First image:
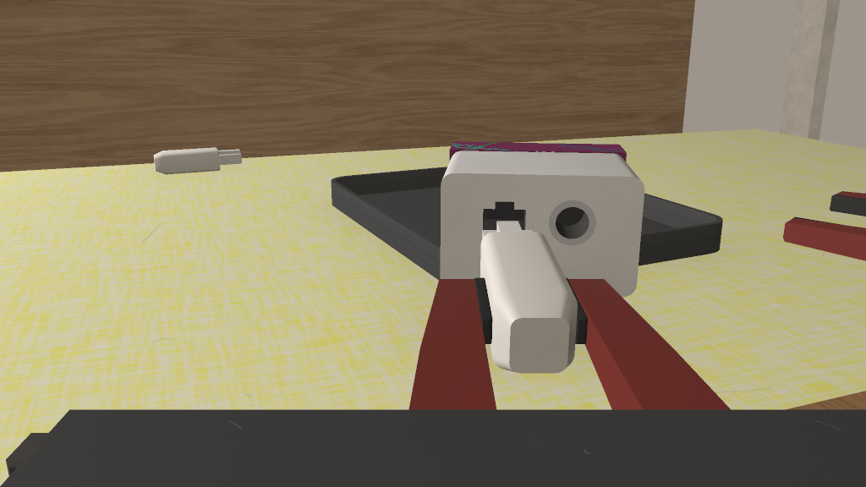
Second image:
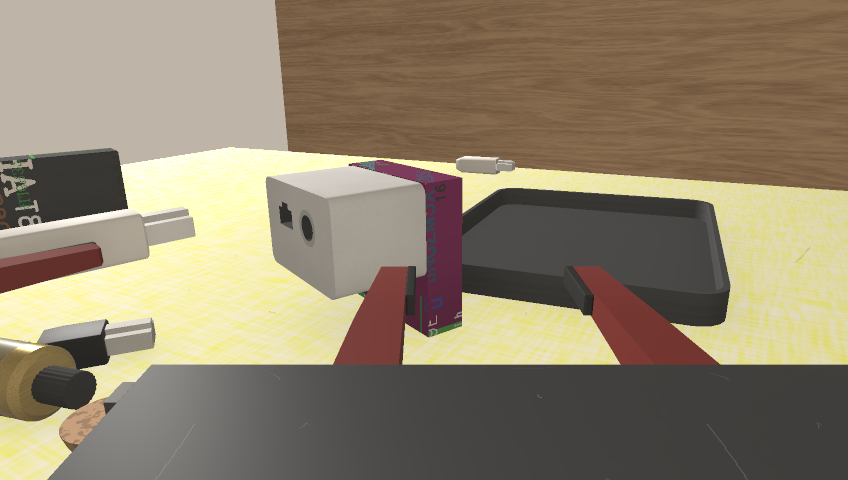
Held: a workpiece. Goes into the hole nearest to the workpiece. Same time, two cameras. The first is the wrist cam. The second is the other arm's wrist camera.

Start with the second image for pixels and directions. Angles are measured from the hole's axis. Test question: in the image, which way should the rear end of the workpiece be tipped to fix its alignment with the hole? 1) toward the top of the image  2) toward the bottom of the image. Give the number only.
1

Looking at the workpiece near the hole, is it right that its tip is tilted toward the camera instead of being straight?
No

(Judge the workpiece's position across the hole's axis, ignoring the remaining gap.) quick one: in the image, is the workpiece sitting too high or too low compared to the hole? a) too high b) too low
a

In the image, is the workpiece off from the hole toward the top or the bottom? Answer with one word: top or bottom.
top

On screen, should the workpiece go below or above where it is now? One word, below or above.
below

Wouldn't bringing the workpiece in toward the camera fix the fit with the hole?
No

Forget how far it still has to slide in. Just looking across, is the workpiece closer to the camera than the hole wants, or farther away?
closer

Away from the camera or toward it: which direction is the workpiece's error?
Toward the camera.
